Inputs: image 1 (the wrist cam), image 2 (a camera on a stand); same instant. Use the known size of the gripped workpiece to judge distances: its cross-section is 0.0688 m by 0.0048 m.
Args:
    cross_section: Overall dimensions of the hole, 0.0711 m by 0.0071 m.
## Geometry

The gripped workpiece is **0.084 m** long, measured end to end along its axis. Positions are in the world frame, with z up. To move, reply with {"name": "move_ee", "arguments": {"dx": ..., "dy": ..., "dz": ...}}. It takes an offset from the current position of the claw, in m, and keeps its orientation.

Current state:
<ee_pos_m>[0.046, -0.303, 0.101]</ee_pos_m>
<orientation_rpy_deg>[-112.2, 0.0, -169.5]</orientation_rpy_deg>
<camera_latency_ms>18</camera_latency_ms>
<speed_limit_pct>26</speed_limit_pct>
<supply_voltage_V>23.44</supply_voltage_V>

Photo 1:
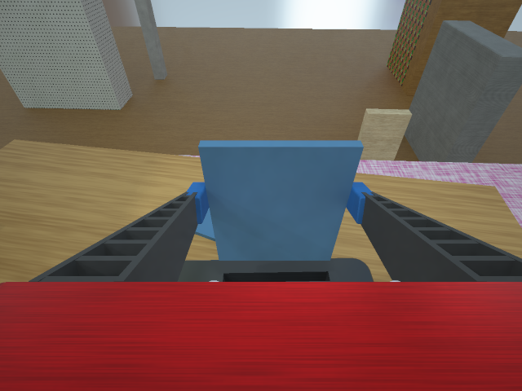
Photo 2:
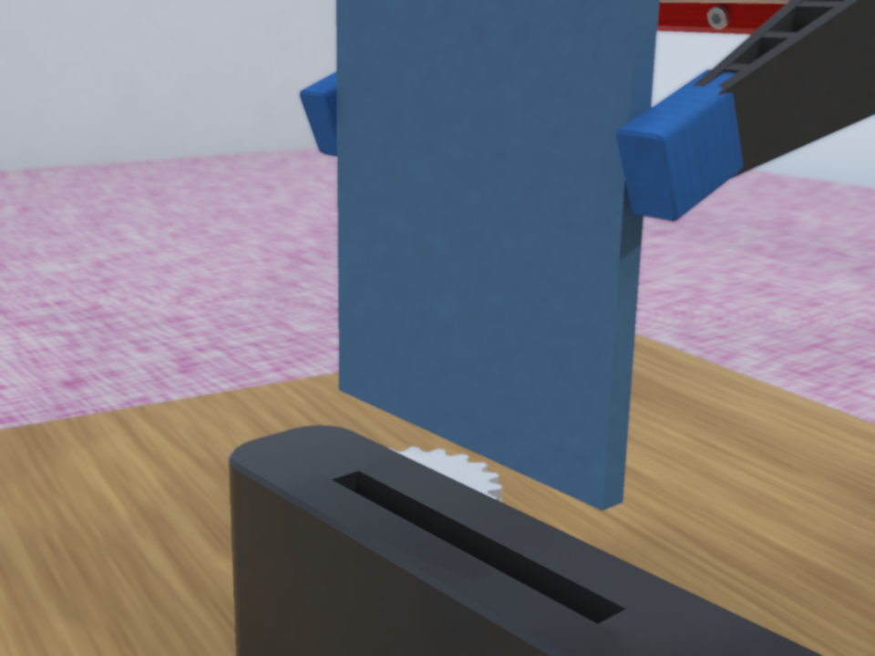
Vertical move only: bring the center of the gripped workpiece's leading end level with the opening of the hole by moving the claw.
{"name": "move_ee", "arguments": {"dx": 0.000, "dy": 0.000, "dz": -0.020}}
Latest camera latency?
18 ms
